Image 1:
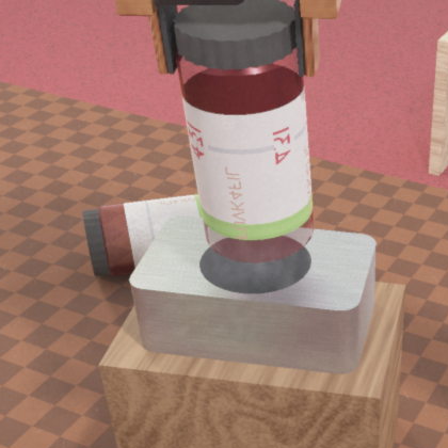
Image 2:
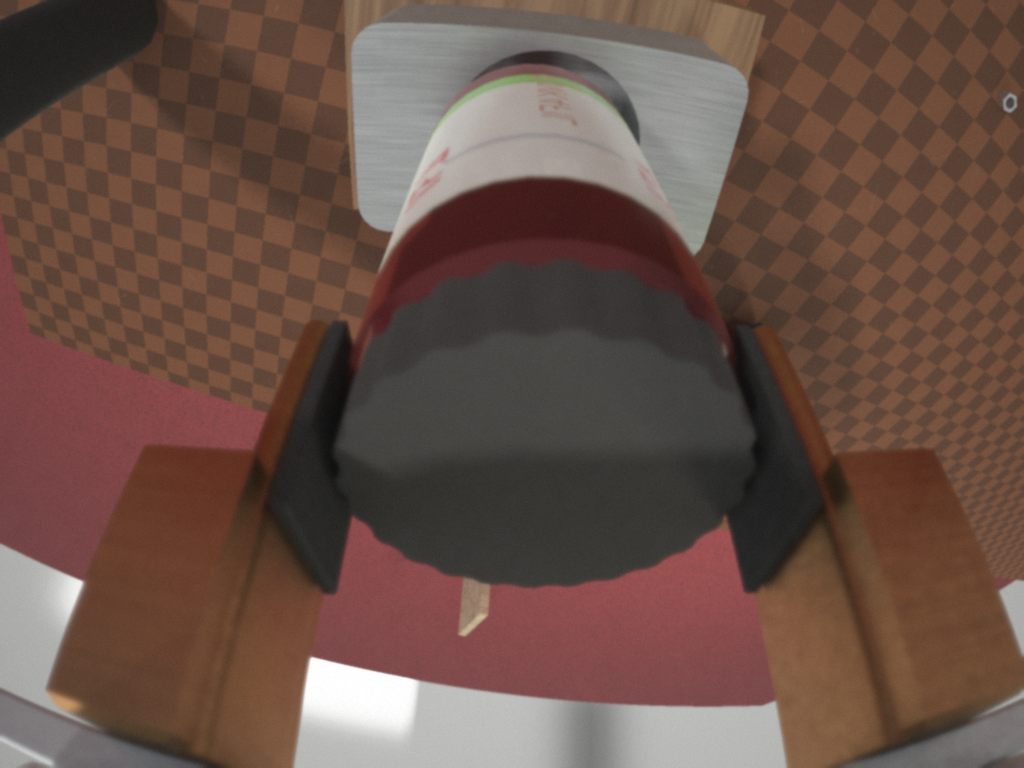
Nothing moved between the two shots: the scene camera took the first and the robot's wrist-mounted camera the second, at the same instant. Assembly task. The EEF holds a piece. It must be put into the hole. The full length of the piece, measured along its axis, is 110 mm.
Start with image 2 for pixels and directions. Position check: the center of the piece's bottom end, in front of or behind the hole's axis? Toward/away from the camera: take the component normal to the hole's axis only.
in front
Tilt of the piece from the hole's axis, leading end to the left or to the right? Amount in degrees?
left, 2°
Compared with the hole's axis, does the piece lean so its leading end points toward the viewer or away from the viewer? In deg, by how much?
away, 2°
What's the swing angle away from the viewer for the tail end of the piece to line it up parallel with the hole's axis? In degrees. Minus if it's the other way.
2
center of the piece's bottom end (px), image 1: (260, 233)
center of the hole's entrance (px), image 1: (255, 261)
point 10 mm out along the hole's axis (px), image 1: (254, 245)
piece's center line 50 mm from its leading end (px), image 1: (249, 144)
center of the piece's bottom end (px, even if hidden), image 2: (531, 158)
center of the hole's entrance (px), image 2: (544, 141)
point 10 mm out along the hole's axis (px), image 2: (545, 153)
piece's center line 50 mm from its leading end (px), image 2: (536, 246)
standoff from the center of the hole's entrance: 18.5 mm
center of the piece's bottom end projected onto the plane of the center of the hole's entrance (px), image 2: (532, 135)
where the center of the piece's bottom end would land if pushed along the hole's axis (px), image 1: (262, 264)
